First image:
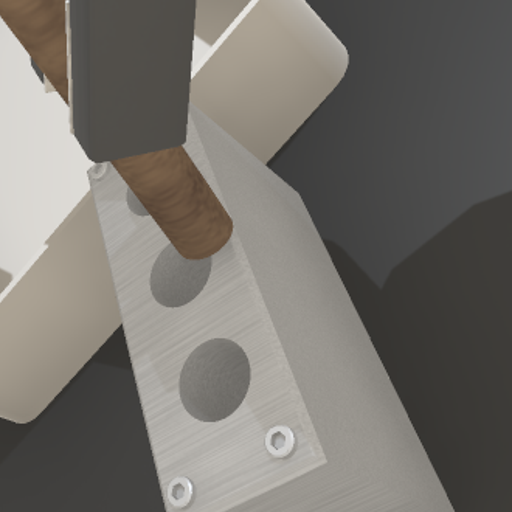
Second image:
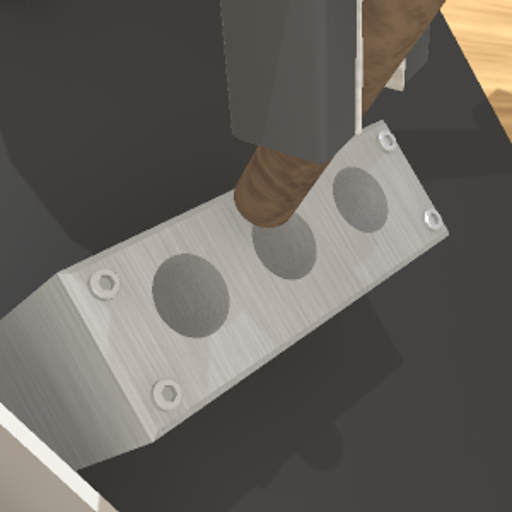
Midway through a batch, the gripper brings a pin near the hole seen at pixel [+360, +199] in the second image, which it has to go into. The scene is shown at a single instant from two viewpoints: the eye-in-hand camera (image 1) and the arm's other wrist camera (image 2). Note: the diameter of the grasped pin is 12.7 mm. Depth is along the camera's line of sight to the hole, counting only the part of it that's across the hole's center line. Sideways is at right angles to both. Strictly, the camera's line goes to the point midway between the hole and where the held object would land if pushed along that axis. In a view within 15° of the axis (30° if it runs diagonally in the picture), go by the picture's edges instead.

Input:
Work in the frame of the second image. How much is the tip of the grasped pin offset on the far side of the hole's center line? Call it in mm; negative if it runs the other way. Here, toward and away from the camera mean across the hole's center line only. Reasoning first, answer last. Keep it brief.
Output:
The second image: tip at (264, 199), hole at (360, 199)
The first image: tip at (204, 235), hole at (213, 379)
Let g be the gap along the axis, d the offset away from the second image's camera, and s the offset downward in the second image
s ≈ -10.8 mm
In the second image it looks -16.6 mm out along the axis: 0.73 g + 0.68 d + 0.03 s = -16.6
In the first image it looks 13.5 mm out along the axis: 0.62 g - 0.62 d + 0.48 s = 13.5
Solving: g = 3.0 mm, d = -27.1 mm
So: -27.1
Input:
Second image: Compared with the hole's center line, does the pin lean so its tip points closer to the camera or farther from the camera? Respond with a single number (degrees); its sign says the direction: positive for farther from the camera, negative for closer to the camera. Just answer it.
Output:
+10
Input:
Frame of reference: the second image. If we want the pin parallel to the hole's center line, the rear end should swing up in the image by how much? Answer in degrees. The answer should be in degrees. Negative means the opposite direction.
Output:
-12
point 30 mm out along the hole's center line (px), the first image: (108, 326)
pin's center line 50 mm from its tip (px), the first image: (72, 50)
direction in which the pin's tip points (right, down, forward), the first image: [0.53, 0.65, 0.54]
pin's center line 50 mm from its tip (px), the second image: (364, 43)
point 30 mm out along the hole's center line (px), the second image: (455, 143)
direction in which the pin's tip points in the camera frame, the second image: [-0.35, 0.47, 0.81]
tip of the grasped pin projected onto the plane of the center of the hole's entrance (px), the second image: (256, 205)
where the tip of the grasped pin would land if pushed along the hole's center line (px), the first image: (212, 241)
